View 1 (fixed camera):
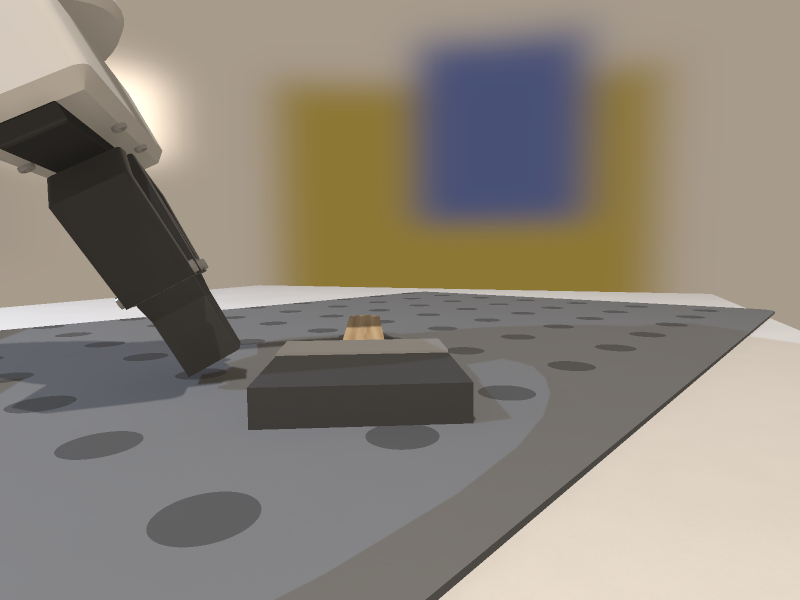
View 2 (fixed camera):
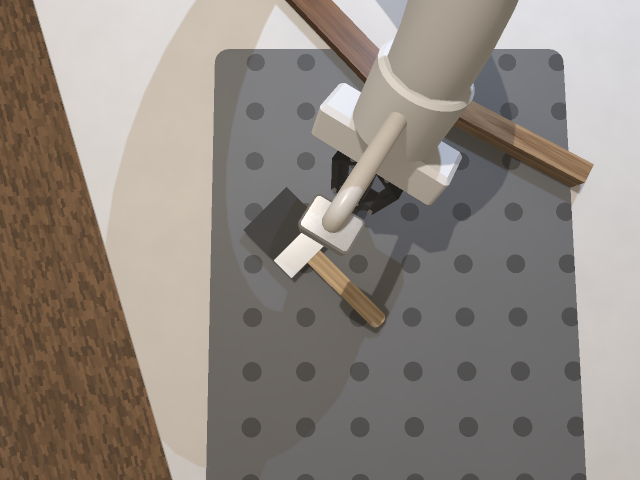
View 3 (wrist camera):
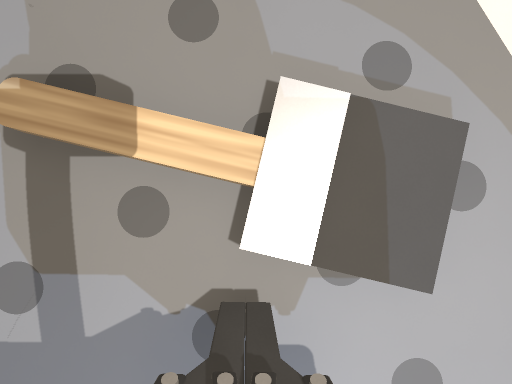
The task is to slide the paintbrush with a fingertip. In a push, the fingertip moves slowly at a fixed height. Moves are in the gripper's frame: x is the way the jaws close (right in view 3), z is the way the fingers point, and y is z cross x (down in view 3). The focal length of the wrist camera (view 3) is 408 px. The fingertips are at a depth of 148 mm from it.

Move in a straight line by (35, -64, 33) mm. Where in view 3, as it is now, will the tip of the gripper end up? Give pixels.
(341, 130)

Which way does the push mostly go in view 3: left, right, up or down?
up

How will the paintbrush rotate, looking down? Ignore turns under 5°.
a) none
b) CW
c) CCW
c

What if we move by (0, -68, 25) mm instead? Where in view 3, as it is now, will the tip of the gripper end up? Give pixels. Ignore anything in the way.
(248, 123)

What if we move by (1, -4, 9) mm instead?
(249, 299)

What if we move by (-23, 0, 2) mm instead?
(182, 319)

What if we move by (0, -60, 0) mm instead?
(247, 170)
